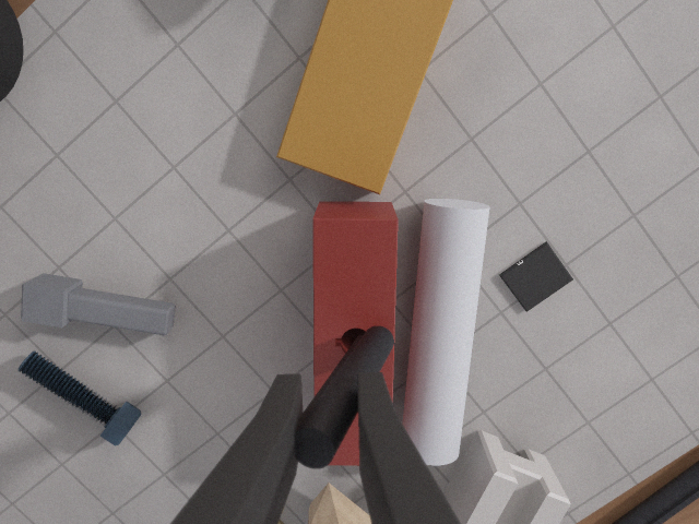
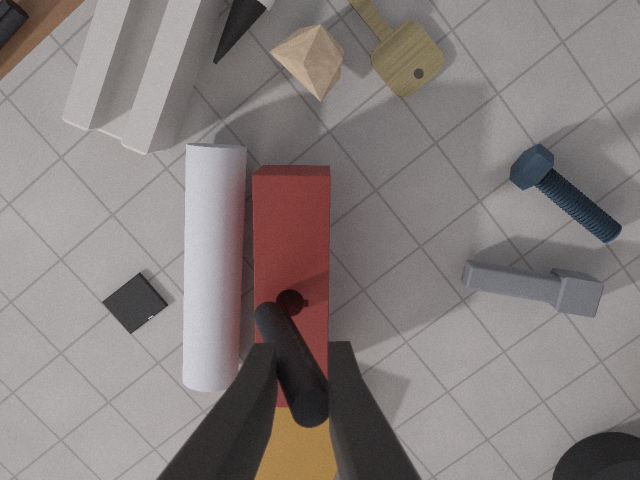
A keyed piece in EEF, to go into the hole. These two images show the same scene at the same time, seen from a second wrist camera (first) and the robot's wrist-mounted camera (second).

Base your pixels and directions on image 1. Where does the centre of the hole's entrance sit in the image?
(356, 342)
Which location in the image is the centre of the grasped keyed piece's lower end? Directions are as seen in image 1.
(378, 340)
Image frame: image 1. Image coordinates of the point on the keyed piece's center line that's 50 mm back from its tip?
(335, 411)
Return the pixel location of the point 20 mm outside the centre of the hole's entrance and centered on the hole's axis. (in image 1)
(356, 367)
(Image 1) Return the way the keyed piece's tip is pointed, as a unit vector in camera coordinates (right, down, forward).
[0.26, -0.24, 0.93]
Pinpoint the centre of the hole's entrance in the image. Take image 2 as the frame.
(289, 303)
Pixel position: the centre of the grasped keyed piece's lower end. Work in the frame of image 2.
(268, 314)
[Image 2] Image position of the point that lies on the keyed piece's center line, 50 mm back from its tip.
(296, 376)
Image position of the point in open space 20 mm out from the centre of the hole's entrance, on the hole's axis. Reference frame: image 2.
(286, 322)
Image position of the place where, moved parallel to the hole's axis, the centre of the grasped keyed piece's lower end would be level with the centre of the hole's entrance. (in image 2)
(269, 310)
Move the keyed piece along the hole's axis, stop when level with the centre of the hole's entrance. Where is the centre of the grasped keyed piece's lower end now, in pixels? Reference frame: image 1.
(378, 335)
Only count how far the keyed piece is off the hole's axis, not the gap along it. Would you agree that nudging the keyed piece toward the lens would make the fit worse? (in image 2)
No
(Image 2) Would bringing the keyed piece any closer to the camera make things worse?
No
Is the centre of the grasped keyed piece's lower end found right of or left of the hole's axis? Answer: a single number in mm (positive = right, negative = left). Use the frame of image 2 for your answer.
-6.5
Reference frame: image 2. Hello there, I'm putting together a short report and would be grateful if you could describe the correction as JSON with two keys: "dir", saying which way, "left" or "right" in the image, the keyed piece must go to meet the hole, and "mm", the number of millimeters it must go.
{"dir": "right", "mm": 6.5}
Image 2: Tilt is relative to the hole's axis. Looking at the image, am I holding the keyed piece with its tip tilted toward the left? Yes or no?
Yes
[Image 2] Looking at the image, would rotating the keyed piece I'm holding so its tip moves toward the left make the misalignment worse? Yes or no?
Yes
